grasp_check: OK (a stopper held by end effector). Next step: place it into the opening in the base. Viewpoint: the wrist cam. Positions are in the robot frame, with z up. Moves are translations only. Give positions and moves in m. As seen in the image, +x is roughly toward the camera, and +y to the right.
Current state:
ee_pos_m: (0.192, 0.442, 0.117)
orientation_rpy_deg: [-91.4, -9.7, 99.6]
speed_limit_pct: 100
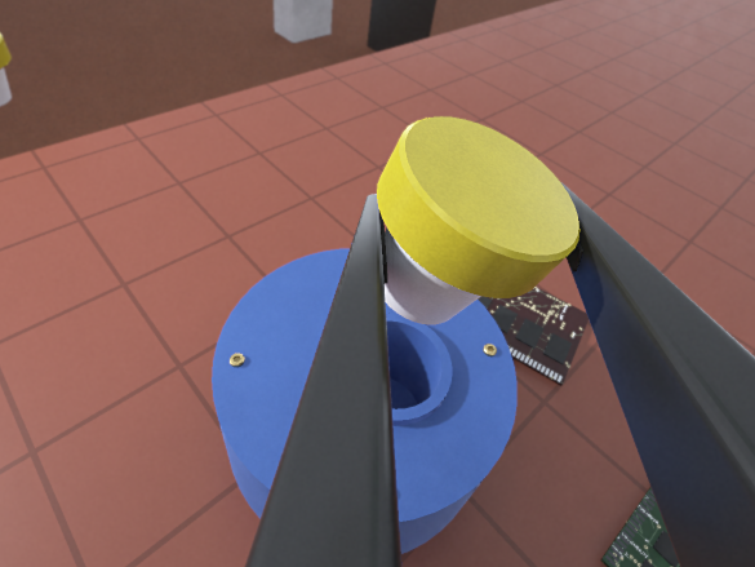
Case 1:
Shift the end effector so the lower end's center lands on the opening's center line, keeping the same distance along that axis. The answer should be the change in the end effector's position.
(0.003, -0.001, 0.000)

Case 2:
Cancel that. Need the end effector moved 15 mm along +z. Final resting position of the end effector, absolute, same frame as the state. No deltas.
(0.192, 0.442, 0.132)
